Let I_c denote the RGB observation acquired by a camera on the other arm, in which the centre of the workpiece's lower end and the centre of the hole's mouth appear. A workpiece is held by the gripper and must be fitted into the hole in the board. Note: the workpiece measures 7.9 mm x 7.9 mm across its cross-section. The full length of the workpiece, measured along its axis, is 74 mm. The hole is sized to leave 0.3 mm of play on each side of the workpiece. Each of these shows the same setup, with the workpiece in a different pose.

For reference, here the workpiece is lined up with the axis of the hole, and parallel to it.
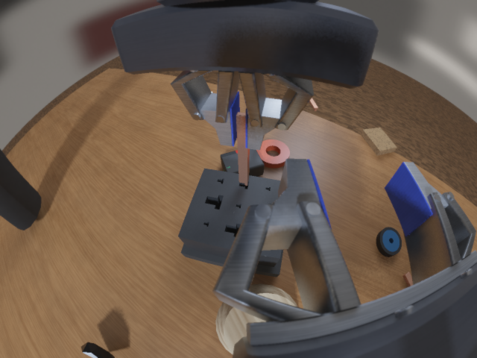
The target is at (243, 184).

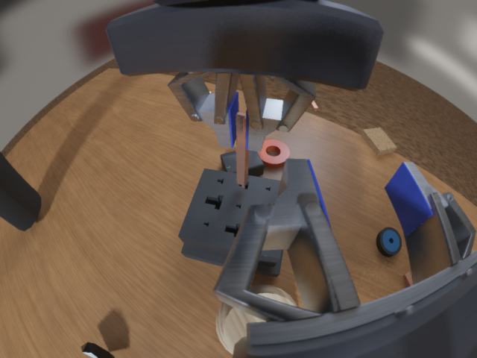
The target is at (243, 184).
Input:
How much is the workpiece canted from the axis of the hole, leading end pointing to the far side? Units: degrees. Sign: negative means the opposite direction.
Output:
-1
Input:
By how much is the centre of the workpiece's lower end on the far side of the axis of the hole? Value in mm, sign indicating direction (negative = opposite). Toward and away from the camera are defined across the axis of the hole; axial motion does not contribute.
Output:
-3
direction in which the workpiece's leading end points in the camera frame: [0.00, 0.59, 0.80]
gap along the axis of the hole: 6 mm

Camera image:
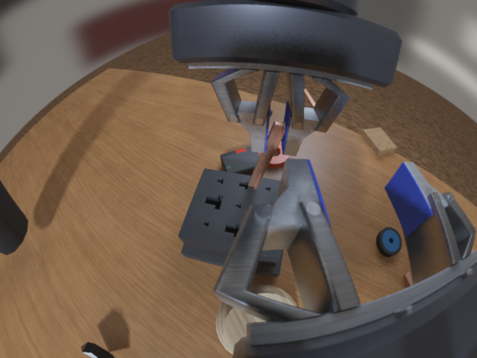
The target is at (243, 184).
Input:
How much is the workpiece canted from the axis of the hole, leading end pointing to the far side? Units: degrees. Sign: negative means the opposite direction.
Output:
1
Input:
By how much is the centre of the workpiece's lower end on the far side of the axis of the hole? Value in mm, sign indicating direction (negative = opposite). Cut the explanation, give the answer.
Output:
-2
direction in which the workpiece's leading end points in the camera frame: [-0.19, 0.55, 0.81]
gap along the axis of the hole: 2 mm

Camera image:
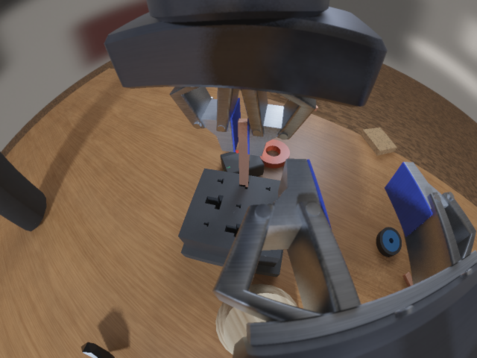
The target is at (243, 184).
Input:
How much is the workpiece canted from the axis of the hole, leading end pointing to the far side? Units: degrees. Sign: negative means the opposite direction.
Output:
2
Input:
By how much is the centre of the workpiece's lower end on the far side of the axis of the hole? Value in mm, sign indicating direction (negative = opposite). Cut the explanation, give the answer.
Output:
0
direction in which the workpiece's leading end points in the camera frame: [0.02, 0.56, 0.83]
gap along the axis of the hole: 2 mm

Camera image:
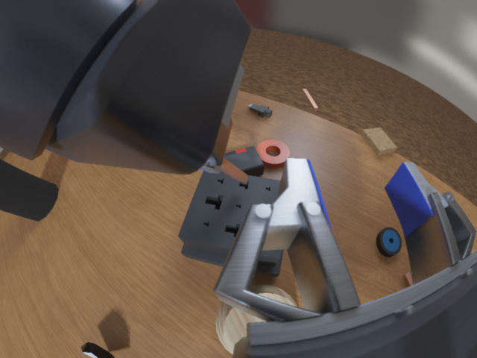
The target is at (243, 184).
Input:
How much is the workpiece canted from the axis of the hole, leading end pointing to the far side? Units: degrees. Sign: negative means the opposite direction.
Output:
17
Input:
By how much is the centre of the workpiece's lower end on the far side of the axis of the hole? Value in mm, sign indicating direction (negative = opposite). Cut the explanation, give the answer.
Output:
-2
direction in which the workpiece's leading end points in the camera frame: [0.45, 0.29, 0.84]
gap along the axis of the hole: 11 mm

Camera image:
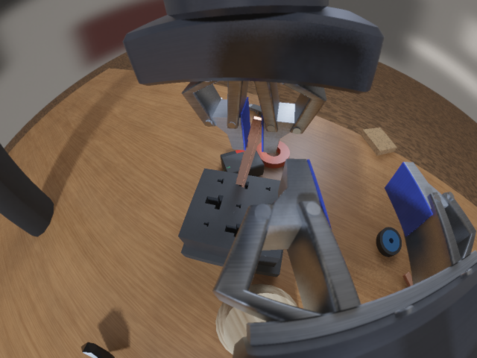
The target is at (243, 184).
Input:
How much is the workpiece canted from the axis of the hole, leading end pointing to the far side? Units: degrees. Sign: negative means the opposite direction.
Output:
-1
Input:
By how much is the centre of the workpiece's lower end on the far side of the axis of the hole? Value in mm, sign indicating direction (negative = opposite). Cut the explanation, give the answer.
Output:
1
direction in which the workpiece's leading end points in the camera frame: [-0.16, 0.59, 0.79]
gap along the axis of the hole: 1 mm

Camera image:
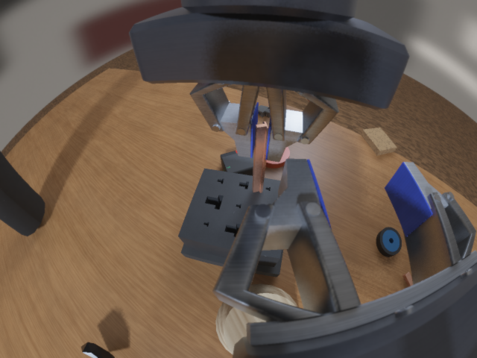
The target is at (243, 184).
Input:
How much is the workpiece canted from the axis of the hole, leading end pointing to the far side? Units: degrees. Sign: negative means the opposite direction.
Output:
0
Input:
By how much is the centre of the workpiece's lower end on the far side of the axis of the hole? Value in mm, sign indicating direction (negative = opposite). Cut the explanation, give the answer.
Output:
-6
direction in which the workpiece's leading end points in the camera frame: [0.03, 0.59, 0.81]
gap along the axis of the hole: 1 mm
